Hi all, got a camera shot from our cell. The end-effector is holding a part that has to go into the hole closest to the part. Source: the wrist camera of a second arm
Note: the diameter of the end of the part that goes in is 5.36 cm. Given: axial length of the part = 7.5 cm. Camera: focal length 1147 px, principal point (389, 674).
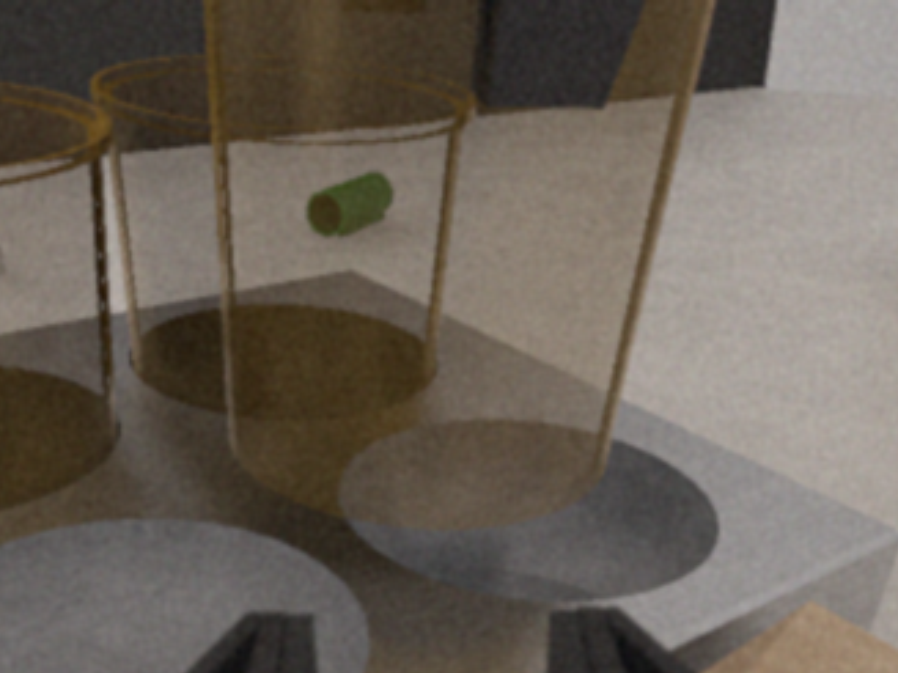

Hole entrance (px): (527, 498)
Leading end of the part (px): (417, 437)
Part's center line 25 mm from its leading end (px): (433, 259)
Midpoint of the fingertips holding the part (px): (443, 47)
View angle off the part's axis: 66°
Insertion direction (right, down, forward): [-0.06, 0.80, 0.59]
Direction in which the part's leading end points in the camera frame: [-0.07, 0.80, 0.59]
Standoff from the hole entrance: 10.3 mm
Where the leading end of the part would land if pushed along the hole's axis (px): (412, 501)
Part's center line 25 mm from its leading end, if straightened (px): (431, 259)
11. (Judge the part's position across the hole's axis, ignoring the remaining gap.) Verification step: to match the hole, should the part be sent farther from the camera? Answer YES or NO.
YES
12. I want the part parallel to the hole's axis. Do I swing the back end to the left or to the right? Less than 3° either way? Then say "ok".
ok
